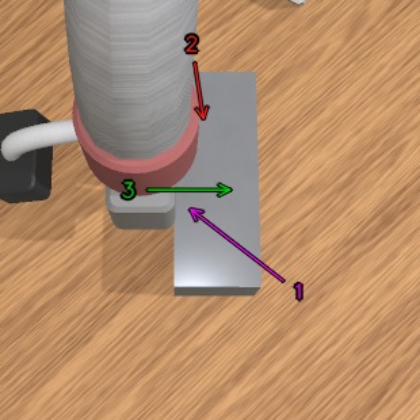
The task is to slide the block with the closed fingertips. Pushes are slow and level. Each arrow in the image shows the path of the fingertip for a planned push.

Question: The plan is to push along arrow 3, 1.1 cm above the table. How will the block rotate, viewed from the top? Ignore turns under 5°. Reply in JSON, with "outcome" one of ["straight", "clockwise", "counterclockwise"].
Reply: {"outcome": "straight"}
